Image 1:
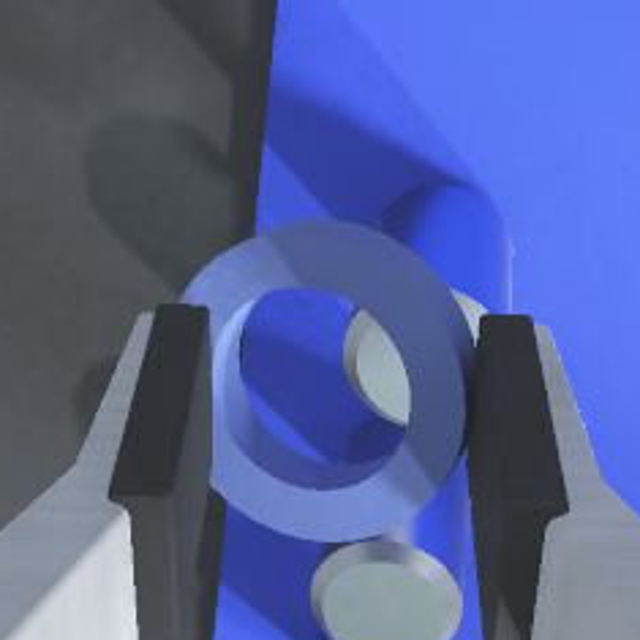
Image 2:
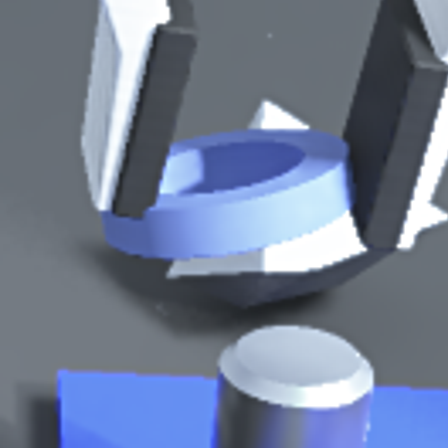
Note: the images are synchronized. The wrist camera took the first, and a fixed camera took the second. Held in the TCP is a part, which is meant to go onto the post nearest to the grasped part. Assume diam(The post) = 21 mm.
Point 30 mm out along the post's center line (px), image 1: (402, 520)
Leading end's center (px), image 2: (230, 216)
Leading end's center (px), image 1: (331, 368)
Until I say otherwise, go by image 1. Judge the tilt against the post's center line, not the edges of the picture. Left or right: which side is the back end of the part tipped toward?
Left
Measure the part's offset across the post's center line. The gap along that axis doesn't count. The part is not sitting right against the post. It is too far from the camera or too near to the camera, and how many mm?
Too near to the camera, by 7.4 mm.
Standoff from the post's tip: 16.4 mm
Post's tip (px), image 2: (298, 355)
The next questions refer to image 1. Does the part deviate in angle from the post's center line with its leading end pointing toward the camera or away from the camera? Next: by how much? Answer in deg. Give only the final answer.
Away, 9°
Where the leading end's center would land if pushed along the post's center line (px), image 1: (350, 298)
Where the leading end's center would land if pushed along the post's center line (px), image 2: (218, 324)
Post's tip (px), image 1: (424, 367)
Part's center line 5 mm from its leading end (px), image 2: (224, 181)
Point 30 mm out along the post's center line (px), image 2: (322, 154)
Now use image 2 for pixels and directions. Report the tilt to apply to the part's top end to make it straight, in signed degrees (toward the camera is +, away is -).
+8°
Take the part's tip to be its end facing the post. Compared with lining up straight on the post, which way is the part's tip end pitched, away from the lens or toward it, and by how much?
Toward the lens, 8°
